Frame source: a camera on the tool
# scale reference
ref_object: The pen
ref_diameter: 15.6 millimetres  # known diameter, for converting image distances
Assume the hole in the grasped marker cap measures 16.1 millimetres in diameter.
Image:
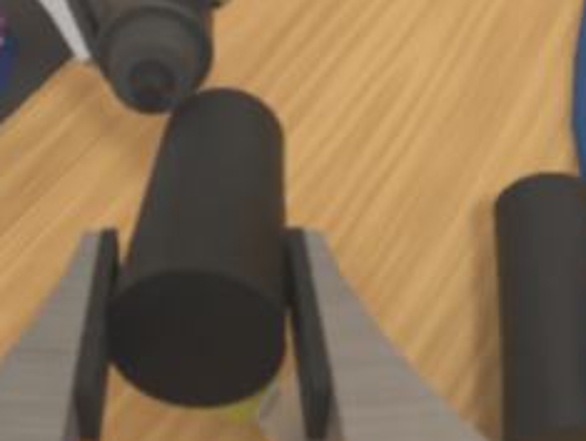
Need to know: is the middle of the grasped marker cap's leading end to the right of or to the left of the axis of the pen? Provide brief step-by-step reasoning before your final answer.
Leading end at x=223, y=143, pen at x=148, y=97
Gap along the axis ≈ 1.8 mm
Pushed straight on, it lands at x=223, y=137
Its miss has a component of 76.7 px right
Scale that way ≈ 6.14 px/mm
Offset = 76.7 / 6.14 = 12.5 mm
So: right

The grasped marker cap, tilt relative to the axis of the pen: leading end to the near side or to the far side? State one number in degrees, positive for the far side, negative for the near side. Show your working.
Leading end at x=223, y=143
50 mm back along its center line: x=196, y=331
If it were straight, that would be at x=227, y=381
The difference has a component of 44.3 px to the near side
At about 5.62 px/mm, that's 44.3 / 5.62 = 7.9 mm
Its rear end leans asin(7.9 / 50) = 9° that way, so its leading end points to the far side
So: 9

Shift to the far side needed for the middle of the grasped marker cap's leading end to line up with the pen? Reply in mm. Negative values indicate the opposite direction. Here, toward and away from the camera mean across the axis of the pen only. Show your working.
Leading end at x=223, y=143, pen at x=148, y=97
Gap along the axis ≈ 1.8 mm
Pushed straight on, it lands at x=223, y=137
Its miss has a component of 35.8 px to the far side
Scale that way ≈ 5.13 px/mm
Offset = 35.8 / 5.13 = 7.0 mm
So: -7.0

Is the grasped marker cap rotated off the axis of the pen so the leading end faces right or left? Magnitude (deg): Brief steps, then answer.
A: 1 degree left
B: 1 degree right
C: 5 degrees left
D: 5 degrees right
Leading end at x=223, y=143
50 mm back along its center line: x=196, y=331
If it were straight, that would be at x=227, y=381
The difference has a component of 35.2 px left
At about 8.86 px/mm, that's 35.2 / 8.86 = 4.0 mm
Its rear end leans asin(4.0 / 50) = 5° that way, so its leading end points right
So: D

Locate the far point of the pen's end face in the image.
x=148, y=109

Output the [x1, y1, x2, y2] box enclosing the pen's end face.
[134, 85, 163, 109]

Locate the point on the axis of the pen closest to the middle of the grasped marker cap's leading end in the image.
x=148, y=103

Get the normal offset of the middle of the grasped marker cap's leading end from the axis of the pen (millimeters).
14.3 mm
